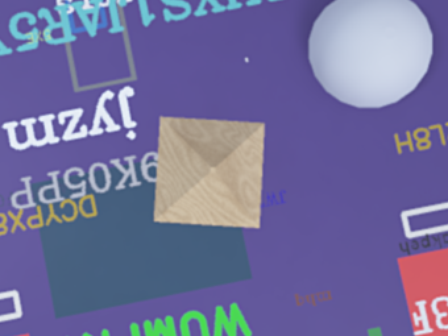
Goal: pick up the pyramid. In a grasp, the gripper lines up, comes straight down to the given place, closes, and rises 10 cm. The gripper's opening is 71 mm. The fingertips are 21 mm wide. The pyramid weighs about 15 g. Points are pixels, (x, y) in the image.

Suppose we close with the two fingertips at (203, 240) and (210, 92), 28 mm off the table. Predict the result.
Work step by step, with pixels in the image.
Way in: clear.
Between the pads: nothing. They close 5 mm short of it.
Answer: The fingers miss it, and close on air.
